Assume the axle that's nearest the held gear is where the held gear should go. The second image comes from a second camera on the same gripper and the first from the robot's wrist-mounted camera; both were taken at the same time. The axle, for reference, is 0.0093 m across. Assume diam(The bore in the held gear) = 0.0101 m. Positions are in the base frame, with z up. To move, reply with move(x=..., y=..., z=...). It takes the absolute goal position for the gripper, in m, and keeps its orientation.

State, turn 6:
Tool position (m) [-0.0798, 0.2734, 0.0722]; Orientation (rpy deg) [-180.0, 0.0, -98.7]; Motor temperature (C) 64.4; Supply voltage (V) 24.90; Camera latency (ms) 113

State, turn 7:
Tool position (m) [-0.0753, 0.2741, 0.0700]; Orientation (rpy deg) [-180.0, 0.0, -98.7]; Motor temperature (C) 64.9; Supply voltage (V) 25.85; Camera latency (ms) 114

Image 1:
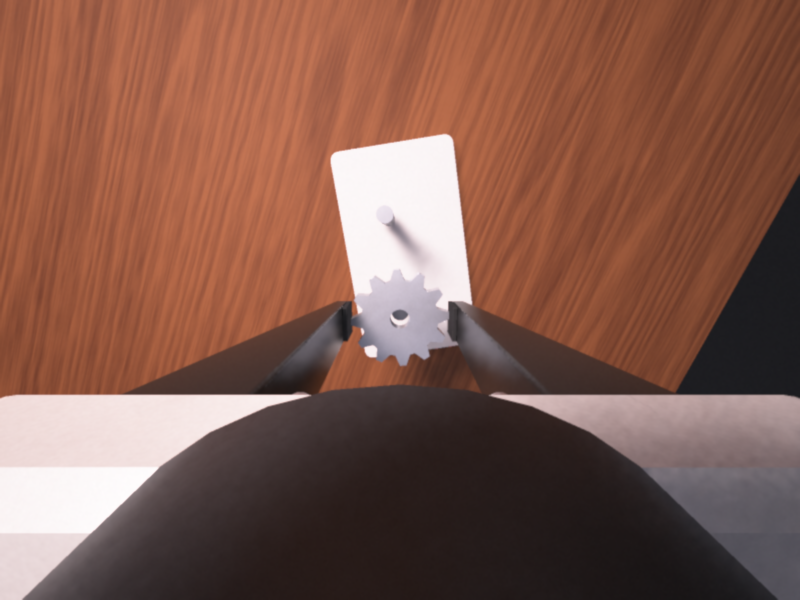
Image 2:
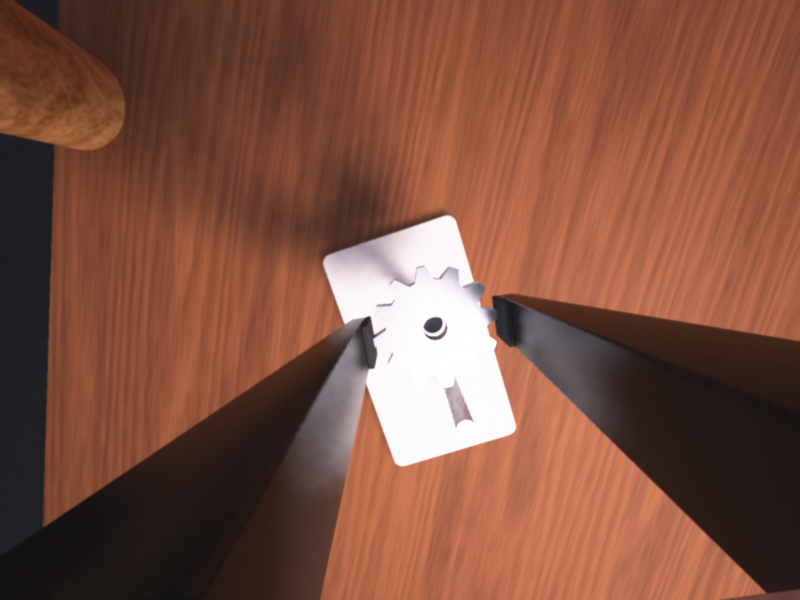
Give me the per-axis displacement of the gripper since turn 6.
[0.0045, 0.0007, -0.0022]
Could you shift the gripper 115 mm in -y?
move(x=-0.0753, y=0.1591, z=0.0700)
